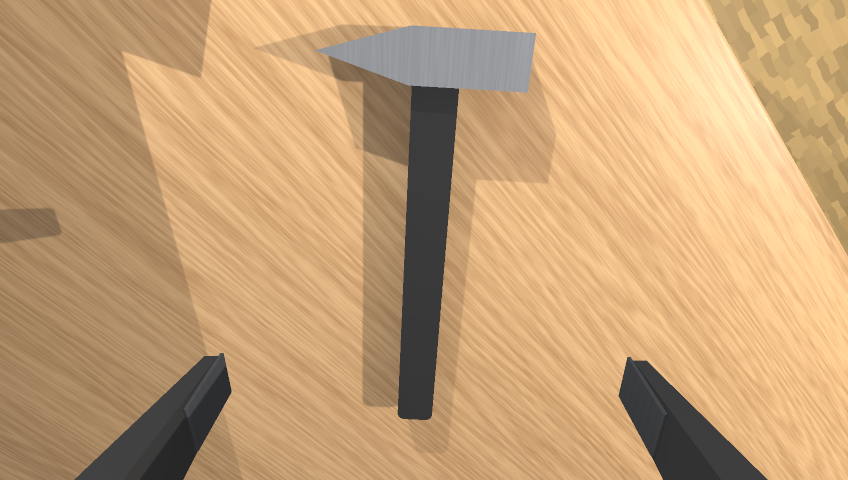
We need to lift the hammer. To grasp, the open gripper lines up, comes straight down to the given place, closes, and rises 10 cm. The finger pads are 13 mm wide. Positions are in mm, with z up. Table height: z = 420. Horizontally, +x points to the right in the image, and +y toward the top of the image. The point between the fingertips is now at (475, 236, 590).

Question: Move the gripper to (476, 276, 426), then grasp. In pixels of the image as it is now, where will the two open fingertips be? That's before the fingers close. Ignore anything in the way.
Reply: (336, 117) and (520, 118)

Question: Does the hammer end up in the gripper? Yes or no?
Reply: Yes

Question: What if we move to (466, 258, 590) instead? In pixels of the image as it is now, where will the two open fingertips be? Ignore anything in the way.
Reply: (175, 299) and (601, 303)

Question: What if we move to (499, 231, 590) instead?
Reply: (317, 385) and (707, 390)
